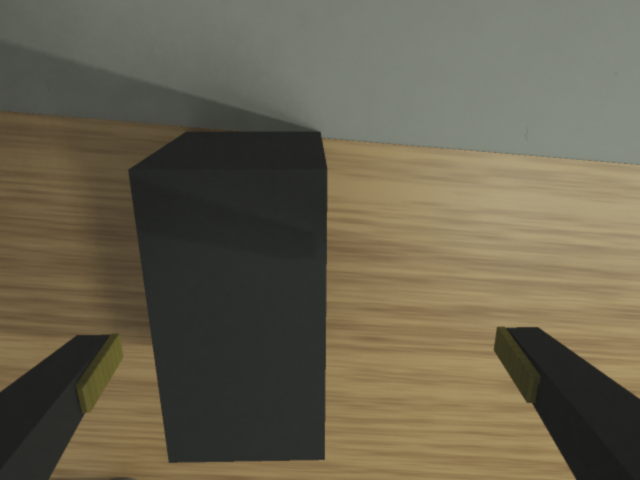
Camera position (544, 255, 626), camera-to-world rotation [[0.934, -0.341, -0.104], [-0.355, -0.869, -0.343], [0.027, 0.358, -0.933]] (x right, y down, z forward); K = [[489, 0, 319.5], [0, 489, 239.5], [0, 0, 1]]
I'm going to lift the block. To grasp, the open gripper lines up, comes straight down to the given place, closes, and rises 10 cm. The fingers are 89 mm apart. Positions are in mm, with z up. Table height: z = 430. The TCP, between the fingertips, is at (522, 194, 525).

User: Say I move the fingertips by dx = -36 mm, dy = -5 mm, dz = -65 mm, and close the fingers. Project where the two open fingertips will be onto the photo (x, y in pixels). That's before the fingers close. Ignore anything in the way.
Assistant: (103, 288) and (342, 284)

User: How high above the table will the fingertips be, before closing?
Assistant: 30 mm

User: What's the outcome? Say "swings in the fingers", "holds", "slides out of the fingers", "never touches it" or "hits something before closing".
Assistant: holds
